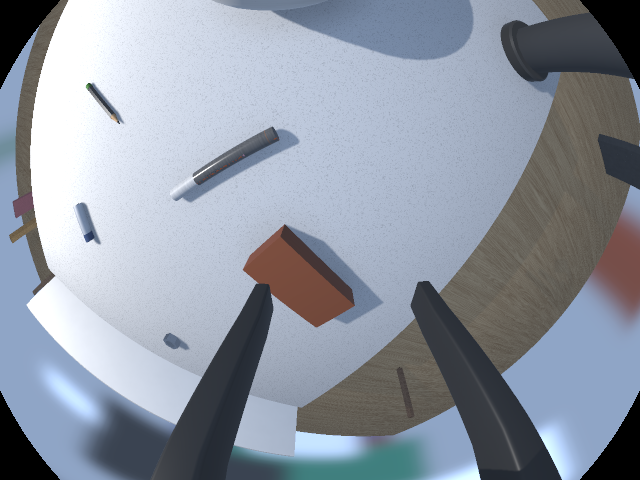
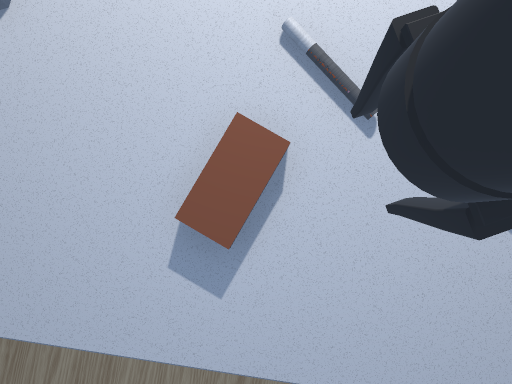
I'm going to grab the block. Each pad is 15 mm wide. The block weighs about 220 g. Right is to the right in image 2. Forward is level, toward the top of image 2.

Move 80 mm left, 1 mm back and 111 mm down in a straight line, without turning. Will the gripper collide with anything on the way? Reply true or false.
false
